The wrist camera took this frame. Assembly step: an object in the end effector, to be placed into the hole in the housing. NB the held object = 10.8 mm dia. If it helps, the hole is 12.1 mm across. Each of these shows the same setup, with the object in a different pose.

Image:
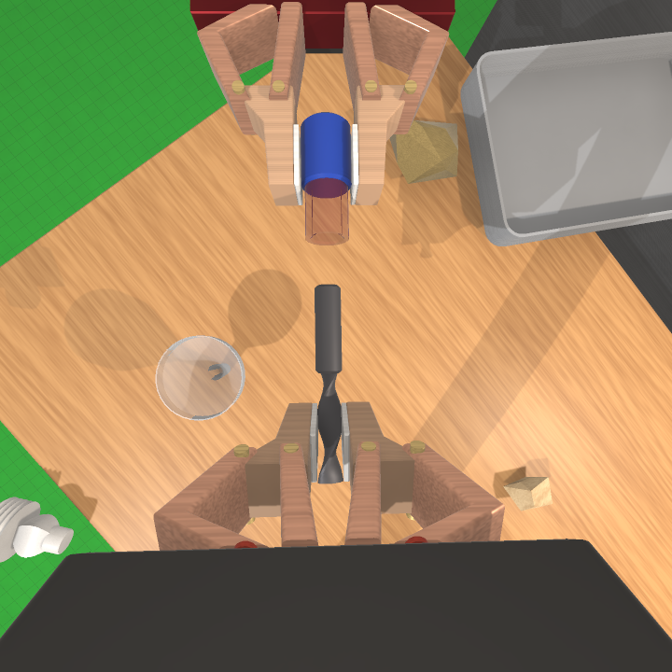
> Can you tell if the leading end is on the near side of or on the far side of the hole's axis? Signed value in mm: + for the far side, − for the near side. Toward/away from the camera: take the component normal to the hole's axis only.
3.5
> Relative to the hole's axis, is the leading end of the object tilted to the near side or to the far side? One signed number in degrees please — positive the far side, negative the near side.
-1
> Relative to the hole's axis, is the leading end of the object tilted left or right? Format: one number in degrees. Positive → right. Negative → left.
0
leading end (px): [327, 285]

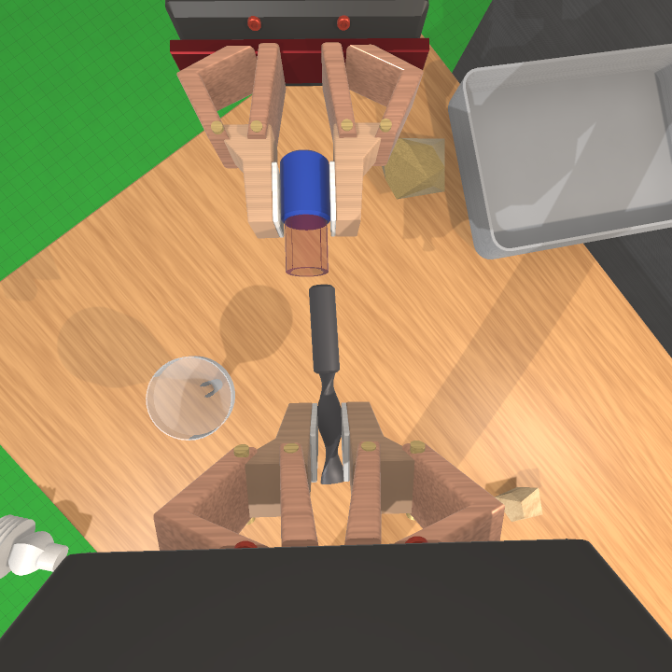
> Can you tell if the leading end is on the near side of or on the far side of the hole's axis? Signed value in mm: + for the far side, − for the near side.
0.1
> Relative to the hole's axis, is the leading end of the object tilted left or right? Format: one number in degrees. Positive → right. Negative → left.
-2
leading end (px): [321, 286]

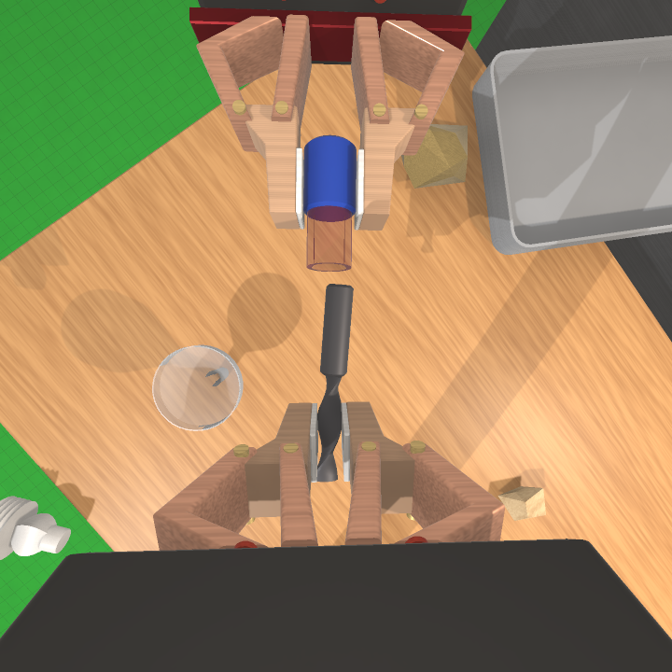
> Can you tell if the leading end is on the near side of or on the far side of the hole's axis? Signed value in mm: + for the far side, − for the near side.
0.4
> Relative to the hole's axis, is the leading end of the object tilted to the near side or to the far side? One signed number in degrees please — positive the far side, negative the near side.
-6
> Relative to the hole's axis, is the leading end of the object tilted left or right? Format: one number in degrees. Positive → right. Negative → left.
4
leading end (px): [340, 284]

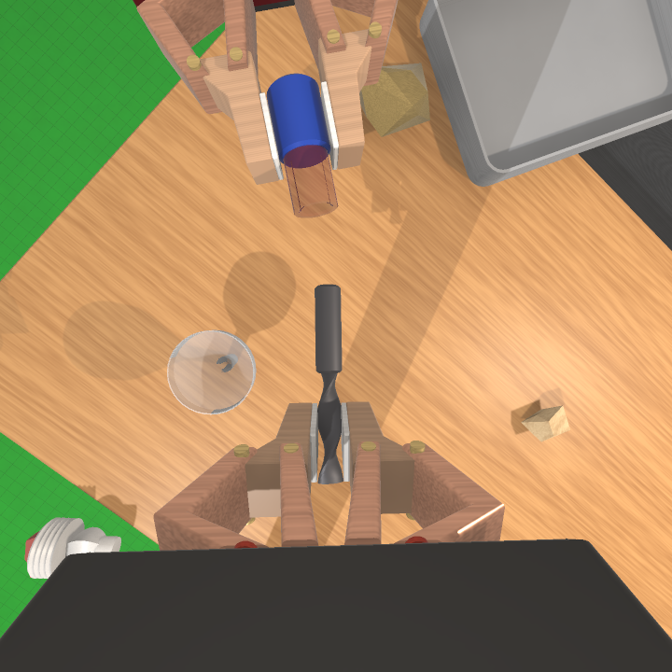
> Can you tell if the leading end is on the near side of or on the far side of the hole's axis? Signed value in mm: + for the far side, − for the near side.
6.9
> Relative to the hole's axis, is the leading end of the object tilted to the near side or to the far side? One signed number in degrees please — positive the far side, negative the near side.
5
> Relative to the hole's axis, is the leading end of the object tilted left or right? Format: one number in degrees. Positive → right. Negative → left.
10
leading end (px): [327, 286]

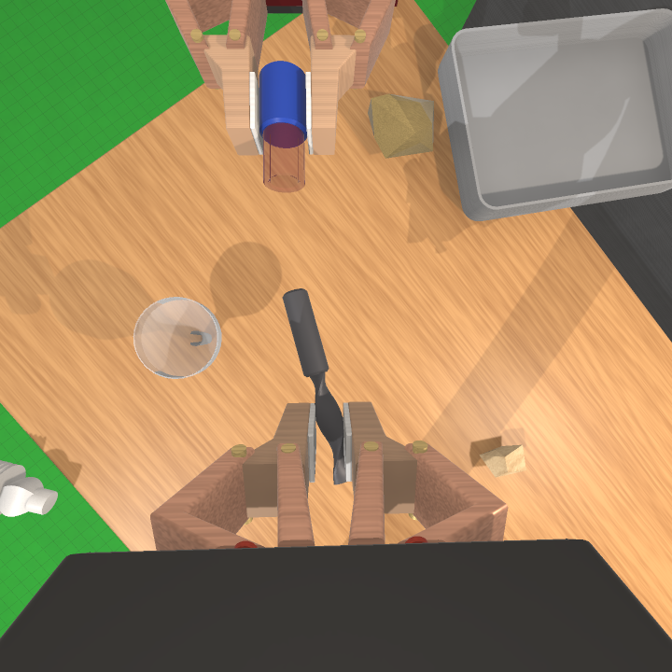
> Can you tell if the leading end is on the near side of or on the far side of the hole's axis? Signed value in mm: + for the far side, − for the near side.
-0.5
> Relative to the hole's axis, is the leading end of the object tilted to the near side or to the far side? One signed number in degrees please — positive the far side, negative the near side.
4
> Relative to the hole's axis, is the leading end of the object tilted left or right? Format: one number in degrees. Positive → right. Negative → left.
-15
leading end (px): [294, 292]

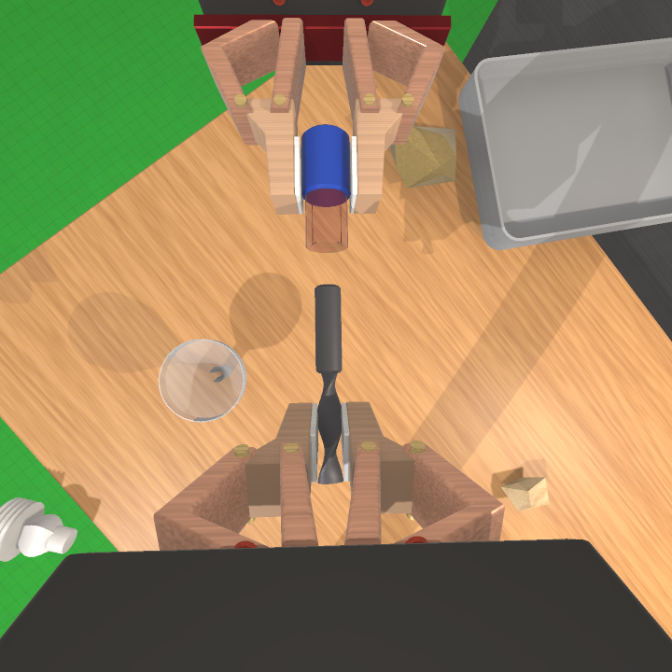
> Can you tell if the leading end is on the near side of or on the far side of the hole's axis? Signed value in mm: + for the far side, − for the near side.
0.0
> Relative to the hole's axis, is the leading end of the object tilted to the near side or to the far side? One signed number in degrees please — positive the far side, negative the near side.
0
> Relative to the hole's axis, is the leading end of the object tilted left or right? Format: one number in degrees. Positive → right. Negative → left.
0
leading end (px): [327, 286]

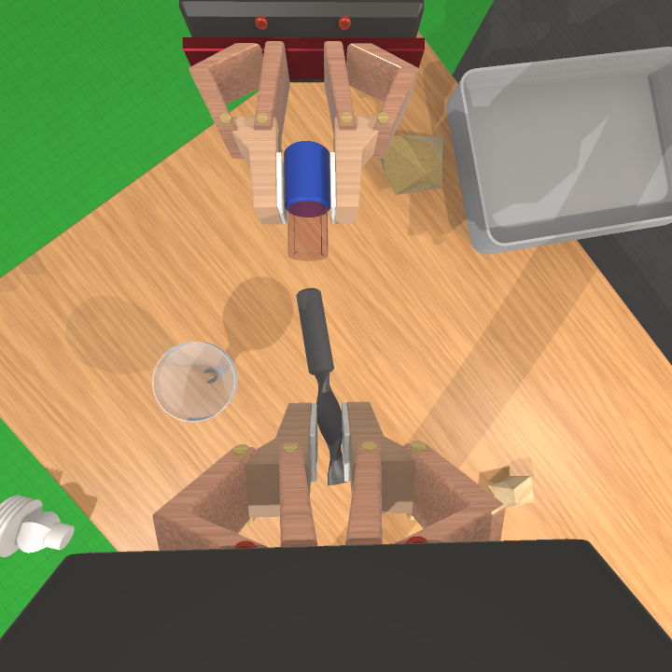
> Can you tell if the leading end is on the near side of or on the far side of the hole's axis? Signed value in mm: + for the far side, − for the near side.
-2.1
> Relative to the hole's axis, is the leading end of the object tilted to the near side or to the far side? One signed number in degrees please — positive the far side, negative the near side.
7
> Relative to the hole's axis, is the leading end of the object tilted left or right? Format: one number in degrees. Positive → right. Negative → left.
-9
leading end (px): [308, 291]

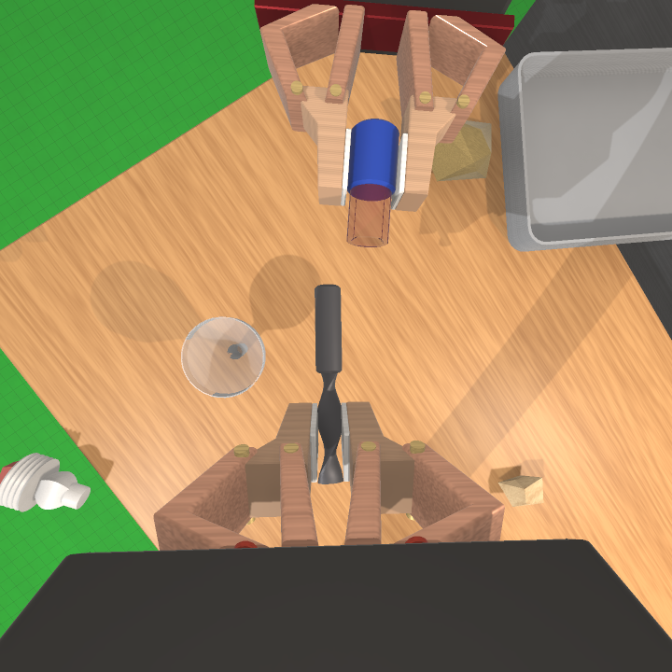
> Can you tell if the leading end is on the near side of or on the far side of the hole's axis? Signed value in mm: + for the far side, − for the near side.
-3.5
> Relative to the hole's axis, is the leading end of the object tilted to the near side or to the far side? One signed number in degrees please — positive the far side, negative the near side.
3
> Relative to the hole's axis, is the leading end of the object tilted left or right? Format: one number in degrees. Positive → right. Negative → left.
-5
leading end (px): [327, 286]
